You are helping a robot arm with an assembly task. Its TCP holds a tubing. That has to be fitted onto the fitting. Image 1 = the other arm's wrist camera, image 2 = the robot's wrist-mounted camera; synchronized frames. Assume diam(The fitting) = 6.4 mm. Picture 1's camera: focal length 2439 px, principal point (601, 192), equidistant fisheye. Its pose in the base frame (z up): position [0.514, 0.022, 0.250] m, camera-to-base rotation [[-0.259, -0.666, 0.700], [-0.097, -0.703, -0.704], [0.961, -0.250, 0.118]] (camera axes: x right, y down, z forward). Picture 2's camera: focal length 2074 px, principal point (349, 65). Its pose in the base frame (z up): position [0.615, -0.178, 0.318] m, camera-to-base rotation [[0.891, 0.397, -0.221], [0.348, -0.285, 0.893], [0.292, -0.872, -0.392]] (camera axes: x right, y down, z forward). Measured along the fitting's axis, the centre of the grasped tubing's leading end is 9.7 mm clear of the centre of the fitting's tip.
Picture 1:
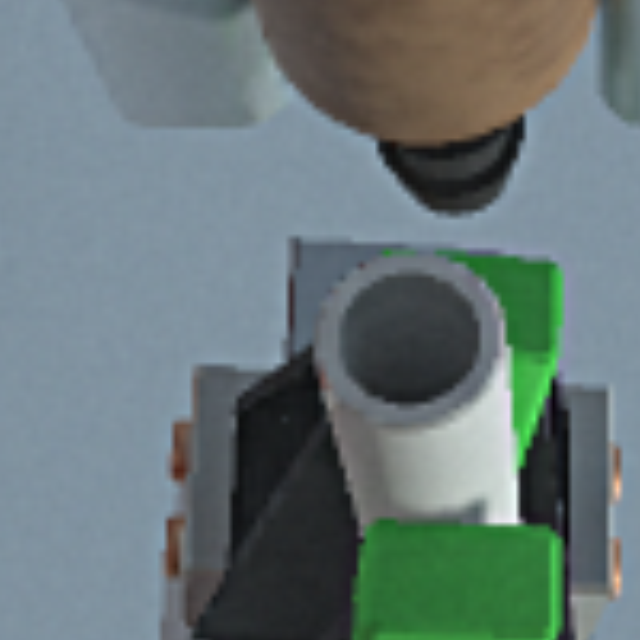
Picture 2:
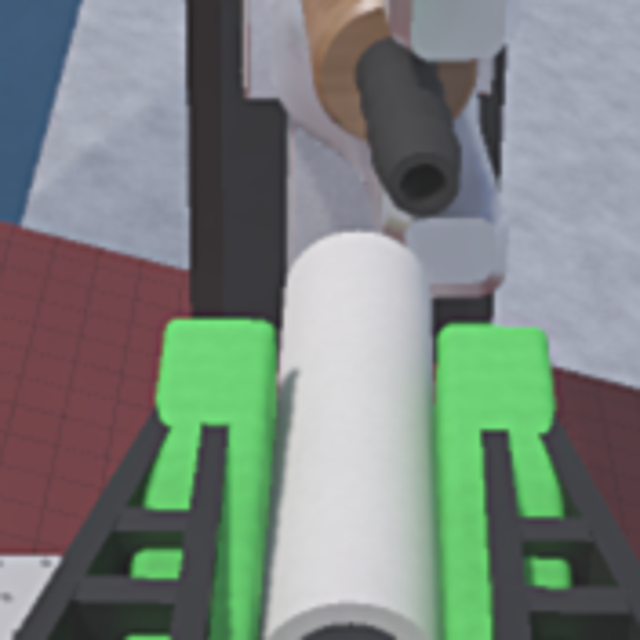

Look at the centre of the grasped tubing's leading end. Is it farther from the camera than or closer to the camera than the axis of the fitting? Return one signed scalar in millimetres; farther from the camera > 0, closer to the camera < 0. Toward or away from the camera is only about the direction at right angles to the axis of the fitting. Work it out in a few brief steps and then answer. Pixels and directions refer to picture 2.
Picture 2: leading end at (357, 292), fitting at (423, 184)
Picture 1: leading end at (409, 338), fitting at (455, 162)
Let g be the gap along the axis, d the offset away from picture 2's camera, and s the offset to the right in picture 2
s ≈ -5.7 mm
In picture 2 it looks 5.7 mm out along the axis: 0.47 g + 0.88 d + 0.04 s = 5.7
In picture 1 it looks 7.9 mm out along the axis: 0.35 g - 0.34 d - 0.87 s = 7.9
Solving: g = 9.8 mm, d = 1.5 mm
=> 1.5
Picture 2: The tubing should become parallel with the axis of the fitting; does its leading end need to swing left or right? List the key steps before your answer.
Leading end at (357, 292)
30 mm back along its center line: (351, 594)
If it were straight, that would be at (406, 589)
The difference has a component of 55.1 px left
At about 19.56 px/mm, that's 55.1 / 19.56 = 2.8 mm
Its back end leans asin(2.8 / 30) = 5° that way, so its leading end points right
=> Left
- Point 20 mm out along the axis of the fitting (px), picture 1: (477, 297)
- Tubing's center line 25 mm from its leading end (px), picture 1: (437, 500)
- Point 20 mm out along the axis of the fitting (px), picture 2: (461, 339)
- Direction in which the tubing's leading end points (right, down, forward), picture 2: [0.01, -0.41, 0.91]
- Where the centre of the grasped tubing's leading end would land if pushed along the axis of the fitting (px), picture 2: (346, 221)
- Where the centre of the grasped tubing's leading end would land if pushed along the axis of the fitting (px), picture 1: (392, 275)
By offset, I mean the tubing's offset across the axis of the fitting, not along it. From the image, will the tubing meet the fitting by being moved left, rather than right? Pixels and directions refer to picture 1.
No
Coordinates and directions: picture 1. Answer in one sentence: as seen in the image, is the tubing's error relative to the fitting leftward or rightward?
Its error is leftward.
